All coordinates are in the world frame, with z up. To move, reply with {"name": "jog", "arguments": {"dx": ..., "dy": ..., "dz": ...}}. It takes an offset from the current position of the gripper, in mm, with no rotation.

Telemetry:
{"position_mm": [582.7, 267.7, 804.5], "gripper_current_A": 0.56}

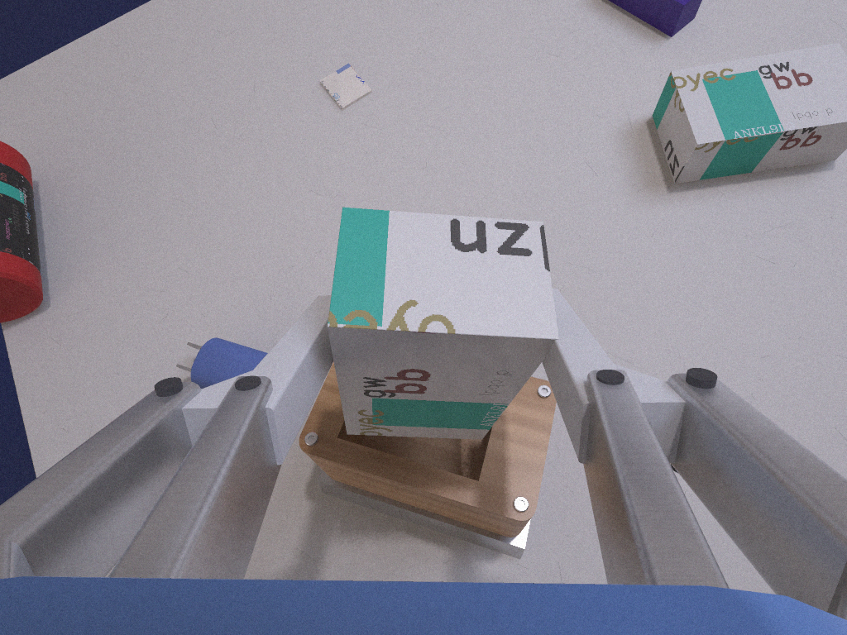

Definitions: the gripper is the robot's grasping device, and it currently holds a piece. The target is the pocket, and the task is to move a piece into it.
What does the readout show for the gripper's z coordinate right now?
804.5 mm
